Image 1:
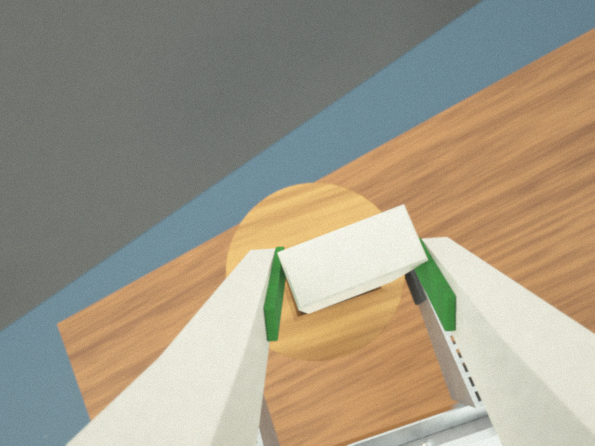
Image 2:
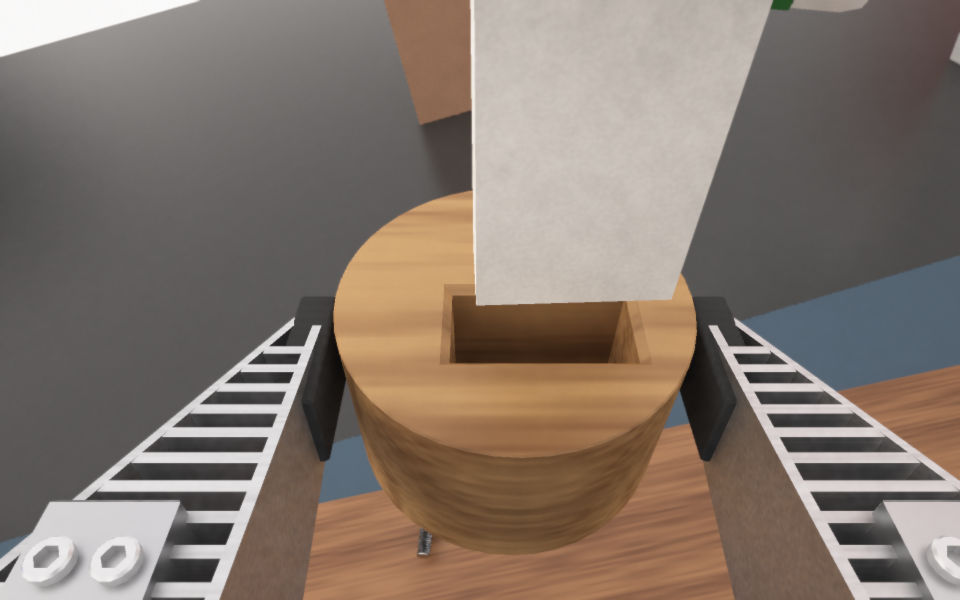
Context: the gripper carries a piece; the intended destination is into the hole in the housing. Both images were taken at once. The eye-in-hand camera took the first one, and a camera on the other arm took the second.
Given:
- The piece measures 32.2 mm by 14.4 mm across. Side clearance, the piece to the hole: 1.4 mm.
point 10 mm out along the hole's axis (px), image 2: (546, 285)
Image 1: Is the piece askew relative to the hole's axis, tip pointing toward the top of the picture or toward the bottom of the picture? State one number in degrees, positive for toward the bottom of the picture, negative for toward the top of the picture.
-0.3
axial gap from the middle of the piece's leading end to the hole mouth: 1.42 cm
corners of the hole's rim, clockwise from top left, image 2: (452, 289), (626, 289), (641, 357), (449, 357)
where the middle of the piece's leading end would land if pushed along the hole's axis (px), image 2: (560, 327)
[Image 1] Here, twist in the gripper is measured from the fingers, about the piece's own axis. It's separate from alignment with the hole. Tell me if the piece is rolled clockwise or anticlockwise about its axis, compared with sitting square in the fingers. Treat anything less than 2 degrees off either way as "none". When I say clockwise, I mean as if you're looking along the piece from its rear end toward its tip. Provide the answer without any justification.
anticlockwise
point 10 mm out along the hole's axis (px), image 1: (333, 279)
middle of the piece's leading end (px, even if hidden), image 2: (567, 274)
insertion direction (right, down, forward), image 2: [0.00, 0.68, 0.73]
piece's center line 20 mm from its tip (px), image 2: (582, 179)
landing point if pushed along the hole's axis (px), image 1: (341, 282)
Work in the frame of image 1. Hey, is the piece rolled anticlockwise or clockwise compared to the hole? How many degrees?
2.3 degrees anticlockwise
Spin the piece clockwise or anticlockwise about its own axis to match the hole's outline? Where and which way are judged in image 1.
clockwise
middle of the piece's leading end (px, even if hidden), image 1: (342, 279)
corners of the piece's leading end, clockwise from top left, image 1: (297, 277), (375, 247), (389, 280), (309, 311)
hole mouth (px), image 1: (332, 281)
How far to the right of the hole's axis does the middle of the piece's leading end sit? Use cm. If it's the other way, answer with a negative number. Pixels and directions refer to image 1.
0.35
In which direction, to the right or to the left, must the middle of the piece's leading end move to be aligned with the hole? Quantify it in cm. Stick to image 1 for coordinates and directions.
0.35 cm left
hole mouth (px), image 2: (542, 322)
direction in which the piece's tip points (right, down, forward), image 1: [0.06, 0.19, 0.98]
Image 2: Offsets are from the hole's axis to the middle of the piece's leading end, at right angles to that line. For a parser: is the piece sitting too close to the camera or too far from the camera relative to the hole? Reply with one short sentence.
It is too close to the camera.
